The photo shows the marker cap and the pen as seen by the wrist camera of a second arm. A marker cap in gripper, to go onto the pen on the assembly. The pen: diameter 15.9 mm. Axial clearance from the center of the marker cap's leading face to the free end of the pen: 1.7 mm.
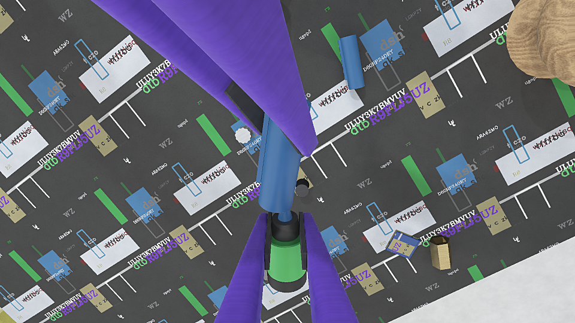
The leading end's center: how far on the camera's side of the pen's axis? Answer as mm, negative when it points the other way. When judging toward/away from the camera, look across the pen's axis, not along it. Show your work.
Leading end at (275,203), pen at (284,206)
Gap along the axis ≈ 1.7 mm
Pushed straight on, it lands at (275,205)
Its miss has a component of 1.5 px farther from the camera
Scale that way ≈ 1.05 px/mm
Offset = 1.5 / 1.05 = 1.4 mm
Answer: -1.4

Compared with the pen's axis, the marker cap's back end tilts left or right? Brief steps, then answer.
Leading end at (275,203)
30 mm back along its center line: (283,153)
If it were straight, that would be at (272,153)
The difference has a component of 10.4 px right
At about 1.98 px/mm, that's 10.4 / 1.98 = 5.3 mm
Its back end leans asin(5.3 / 30) = 10° that way, so its leading end points left
Answer: right

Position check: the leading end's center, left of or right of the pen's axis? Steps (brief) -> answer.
Leading end at (275,203), pen at (284,206)
Gap along the axis ≈ 1.7 mm
Pushed straight on, it lands at (275,205)
Its miss has a component of 9.3 px left
Scale that way ≈ 1.83 px/mm
Offset = 9.3 / 1.83 = 5.1 mm
Answer: left

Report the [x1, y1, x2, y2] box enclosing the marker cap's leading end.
[258, 193, 291, 213]

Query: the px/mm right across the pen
1.8

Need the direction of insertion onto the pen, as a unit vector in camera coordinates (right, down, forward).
[0.02, 0.89, 0.45]
